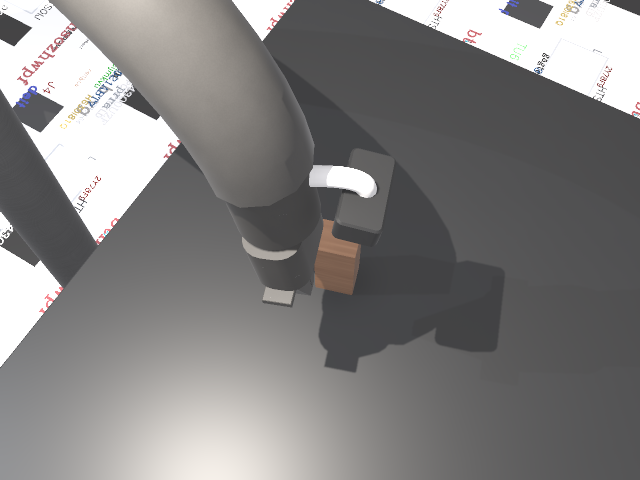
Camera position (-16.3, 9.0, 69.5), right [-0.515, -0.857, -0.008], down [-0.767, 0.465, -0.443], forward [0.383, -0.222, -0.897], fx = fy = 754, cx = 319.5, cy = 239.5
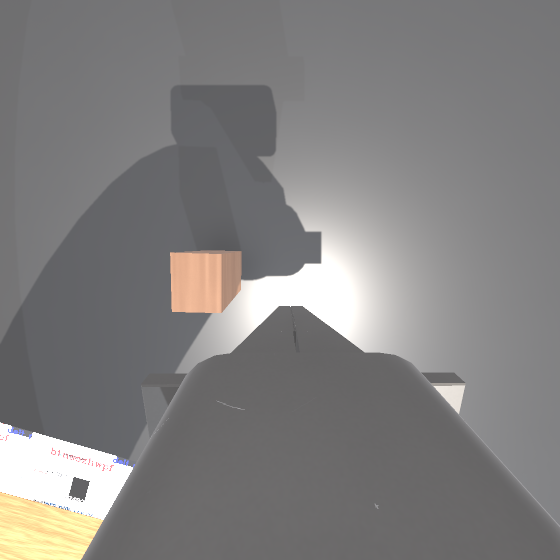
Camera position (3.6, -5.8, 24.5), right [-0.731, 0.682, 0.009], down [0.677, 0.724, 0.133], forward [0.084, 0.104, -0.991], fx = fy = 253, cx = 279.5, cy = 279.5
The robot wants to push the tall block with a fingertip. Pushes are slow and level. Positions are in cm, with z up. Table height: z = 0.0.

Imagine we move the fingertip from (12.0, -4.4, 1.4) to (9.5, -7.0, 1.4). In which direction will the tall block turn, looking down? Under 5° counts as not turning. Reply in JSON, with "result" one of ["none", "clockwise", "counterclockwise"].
{"result": "none"}
